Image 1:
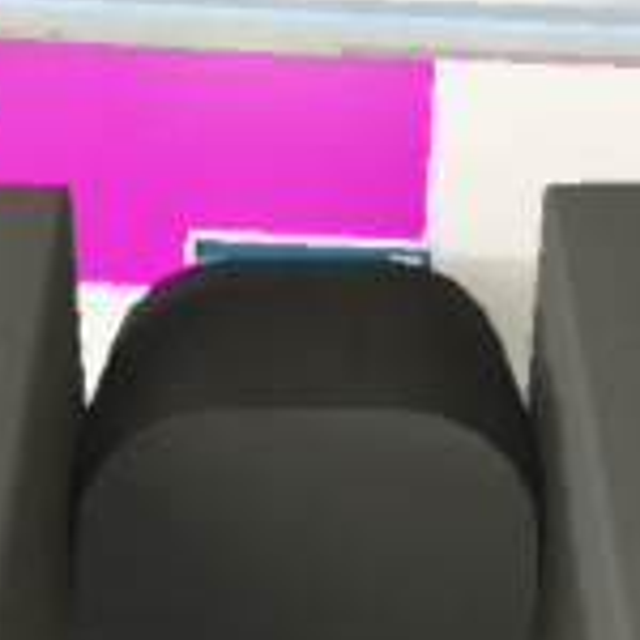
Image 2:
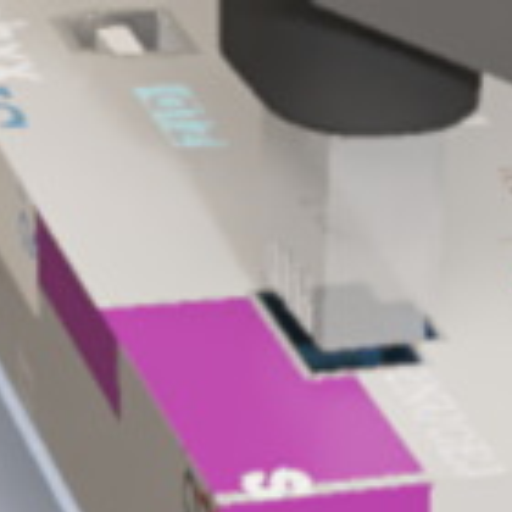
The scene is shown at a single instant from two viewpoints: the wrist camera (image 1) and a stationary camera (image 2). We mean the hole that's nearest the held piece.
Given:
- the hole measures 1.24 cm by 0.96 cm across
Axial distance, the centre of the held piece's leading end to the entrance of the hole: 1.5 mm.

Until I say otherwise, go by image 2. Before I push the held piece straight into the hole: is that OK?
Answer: Not yet. Turn the held piece 3° clockwise, as seen from its rear end. Then push it straight in.
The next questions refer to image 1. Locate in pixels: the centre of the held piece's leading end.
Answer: (306, 319)
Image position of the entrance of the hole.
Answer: (310, 312)
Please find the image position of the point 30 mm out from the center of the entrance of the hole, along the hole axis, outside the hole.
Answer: (327, 493)
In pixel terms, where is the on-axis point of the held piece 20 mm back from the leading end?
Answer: (306, 435)
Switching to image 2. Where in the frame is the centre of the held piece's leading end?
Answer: (339, 308)
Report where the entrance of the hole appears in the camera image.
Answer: (338, 327)
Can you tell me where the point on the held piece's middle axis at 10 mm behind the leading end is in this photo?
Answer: (345, 159)
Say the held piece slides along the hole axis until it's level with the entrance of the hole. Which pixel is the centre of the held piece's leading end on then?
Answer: (339, 329)
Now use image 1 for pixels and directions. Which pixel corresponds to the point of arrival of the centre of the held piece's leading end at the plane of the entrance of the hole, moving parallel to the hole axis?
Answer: (306, 312)
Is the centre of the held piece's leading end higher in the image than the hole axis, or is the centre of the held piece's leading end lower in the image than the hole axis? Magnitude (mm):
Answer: 0 mm
